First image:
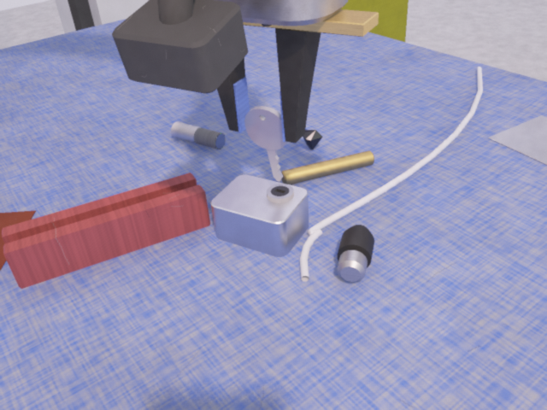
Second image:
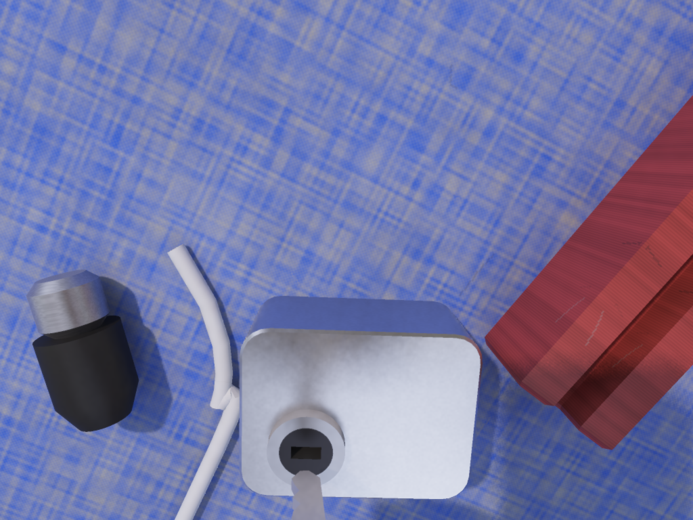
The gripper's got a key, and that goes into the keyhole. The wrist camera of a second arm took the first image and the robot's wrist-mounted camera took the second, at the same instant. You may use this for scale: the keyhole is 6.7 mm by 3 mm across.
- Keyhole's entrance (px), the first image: [280, 191]
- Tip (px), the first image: [279, 180]
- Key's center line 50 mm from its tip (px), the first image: [262, 110]
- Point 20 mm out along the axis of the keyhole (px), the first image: [278, 163]
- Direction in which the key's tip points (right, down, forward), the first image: [0.19, 0.77, 0.61]
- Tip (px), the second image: [304, 476]
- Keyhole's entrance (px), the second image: [306, 452]
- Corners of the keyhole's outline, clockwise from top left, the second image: [291, 446], [321, 447], [320, 459], [290, 458]
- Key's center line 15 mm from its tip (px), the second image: [307, 519]
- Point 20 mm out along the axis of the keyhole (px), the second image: [300, 515]
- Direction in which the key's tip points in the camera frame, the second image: [-0.12, -0.09, 0.99]
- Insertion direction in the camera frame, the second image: [-0.03, -0.20, 0.98]
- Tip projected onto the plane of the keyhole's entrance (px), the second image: [306, 453]
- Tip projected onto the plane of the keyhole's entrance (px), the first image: [280, 190]
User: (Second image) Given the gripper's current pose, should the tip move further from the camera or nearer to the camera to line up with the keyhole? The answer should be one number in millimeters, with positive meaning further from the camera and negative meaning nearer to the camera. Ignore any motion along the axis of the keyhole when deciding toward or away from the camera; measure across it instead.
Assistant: -0.2
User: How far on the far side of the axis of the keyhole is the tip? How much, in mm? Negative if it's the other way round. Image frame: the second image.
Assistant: +0.2
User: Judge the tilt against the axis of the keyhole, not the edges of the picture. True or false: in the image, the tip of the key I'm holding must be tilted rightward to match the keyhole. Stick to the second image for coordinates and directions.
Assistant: True
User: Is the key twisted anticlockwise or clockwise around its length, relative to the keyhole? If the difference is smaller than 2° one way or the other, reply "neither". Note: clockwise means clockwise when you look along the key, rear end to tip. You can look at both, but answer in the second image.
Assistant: neither
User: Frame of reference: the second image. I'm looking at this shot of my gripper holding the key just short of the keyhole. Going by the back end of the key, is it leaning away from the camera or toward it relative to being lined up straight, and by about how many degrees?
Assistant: Toward the camera, 7°
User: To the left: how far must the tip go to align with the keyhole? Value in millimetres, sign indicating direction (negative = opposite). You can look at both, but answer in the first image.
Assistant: 0.0
